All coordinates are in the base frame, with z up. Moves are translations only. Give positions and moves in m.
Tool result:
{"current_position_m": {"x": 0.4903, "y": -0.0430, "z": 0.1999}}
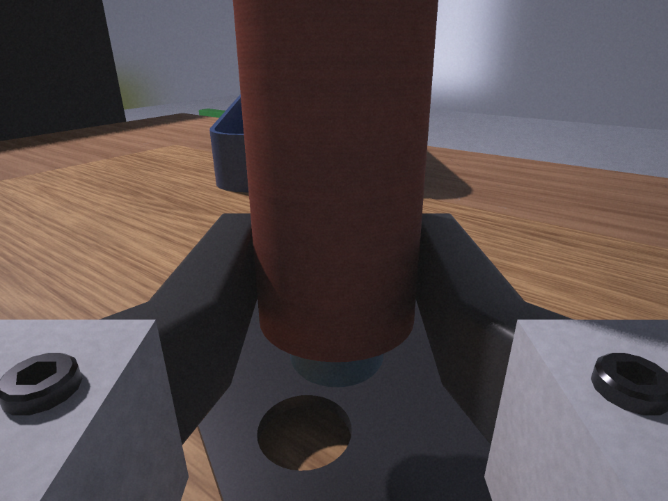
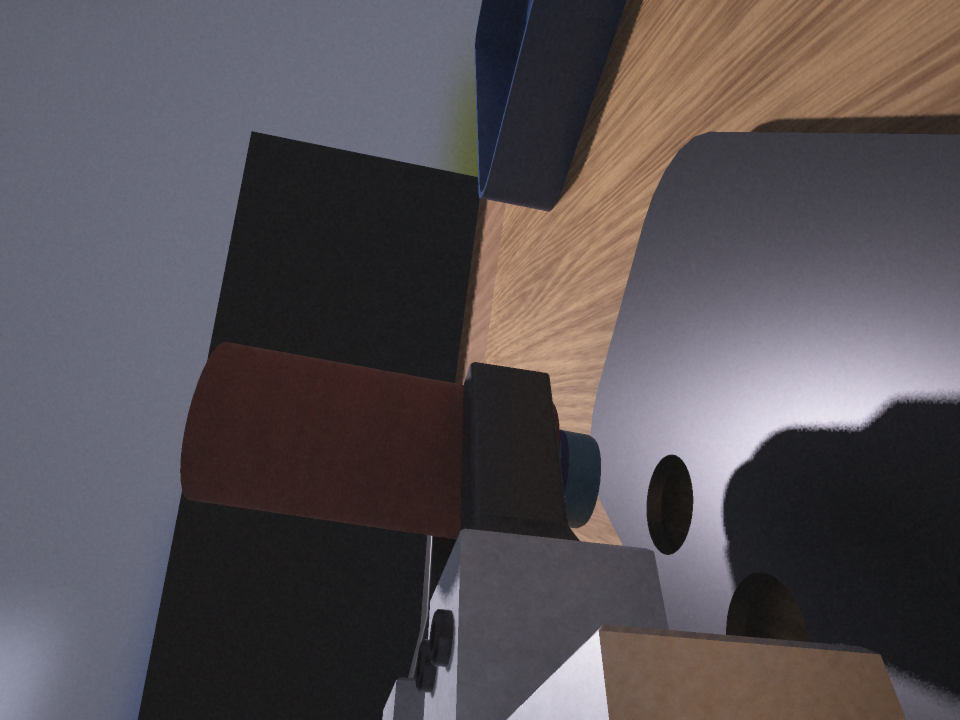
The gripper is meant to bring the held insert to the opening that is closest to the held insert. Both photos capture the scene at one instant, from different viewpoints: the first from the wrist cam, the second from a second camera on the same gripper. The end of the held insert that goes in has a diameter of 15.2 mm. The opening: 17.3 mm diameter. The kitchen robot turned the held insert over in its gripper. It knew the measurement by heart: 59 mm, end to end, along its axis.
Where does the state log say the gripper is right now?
{"x": 0.4903, "y": -0.0430, "z": 0.1999}
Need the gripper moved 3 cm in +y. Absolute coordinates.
{"x": 0.4903, "y": -0.0130, "z": 0.1999}
